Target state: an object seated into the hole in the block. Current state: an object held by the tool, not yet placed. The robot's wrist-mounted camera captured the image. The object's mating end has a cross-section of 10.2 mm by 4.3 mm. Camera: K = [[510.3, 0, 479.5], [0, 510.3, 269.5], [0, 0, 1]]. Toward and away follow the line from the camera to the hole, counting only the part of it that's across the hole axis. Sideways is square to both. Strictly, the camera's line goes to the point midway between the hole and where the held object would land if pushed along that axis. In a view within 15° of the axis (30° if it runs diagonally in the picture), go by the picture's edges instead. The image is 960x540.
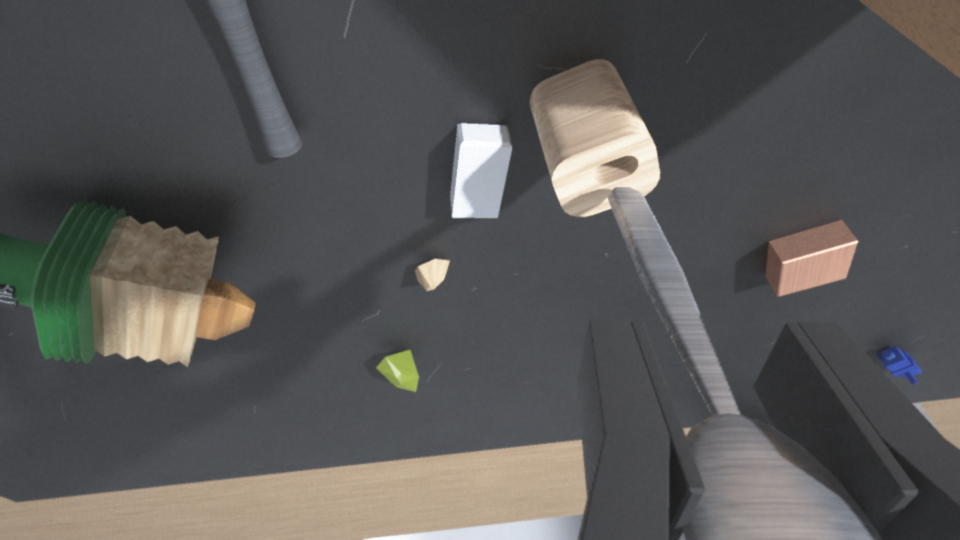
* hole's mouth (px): (614, 170)
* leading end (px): (622, 190)
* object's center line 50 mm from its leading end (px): (673, 300)
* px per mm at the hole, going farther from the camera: 2.4
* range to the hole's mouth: 15.9 cm
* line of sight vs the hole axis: 44.3 deg
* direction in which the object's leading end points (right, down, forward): [0.00, -0.60, 0.80]
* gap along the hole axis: 4.4 mm
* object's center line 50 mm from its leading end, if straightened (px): (680, 333)
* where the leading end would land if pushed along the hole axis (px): (618, 181)
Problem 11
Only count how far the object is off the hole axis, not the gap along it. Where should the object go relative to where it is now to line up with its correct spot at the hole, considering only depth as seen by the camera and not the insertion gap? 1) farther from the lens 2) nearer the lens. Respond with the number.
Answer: 2
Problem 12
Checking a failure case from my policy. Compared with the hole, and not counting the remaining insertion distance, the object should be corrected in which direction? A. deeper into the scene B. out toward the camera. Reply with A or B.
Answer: B
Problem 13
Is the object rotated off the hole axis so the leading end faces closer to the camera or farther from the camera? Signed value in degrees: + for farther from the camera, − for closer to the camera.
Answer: +14.7
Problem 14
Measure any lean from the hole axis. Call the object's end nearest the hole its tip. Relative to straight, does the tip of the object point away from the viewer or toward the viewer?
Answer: away
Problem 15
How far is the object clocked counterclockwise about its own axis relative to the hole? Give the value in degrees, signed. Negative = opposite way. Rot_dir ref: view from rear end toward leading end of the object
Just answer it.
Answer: -23.9
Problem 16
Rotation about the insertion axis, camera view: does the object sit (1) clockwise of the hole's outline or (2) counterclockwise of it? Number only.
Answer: 1
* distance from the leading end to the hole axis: 4.7 mm
